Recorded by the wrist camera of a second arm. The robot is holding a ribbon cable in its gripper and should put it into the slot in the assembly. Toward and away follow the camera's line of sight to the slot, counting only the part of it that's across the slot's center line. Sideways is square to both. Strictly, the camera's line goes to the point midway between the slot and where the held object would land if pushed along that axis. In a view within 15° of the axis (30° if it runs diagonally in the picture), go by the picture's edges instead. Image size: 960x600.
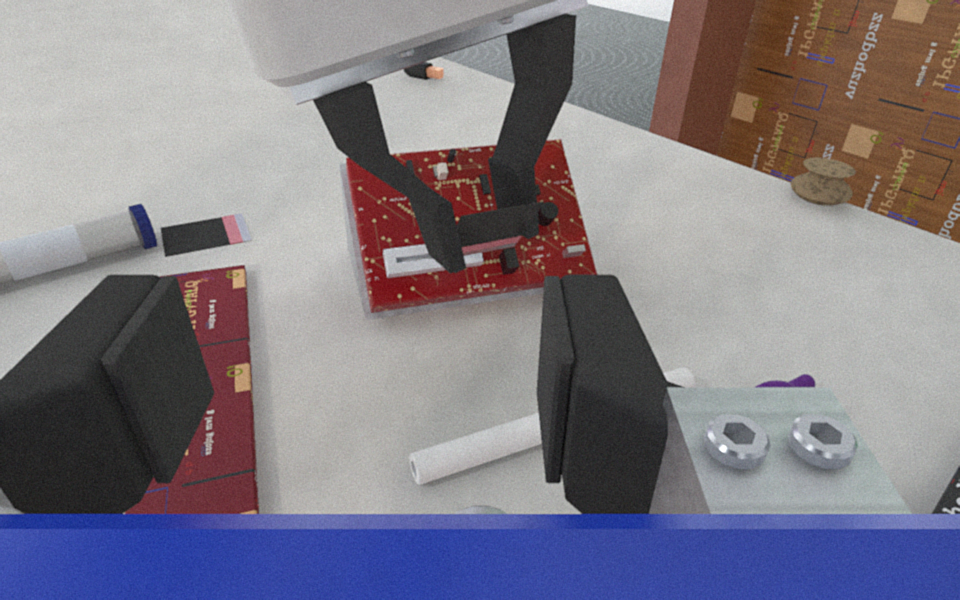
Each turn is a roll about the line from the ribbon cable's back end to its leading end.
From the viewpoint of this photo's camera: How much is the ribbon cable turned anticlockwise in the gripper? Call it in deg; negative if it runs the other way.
-13
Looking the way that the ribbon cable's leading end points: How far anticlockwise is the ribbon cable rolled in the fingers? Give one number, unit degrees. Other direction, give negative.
-13
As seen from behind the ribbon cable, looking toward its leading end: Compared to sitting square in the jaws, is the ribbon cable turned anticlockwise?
no
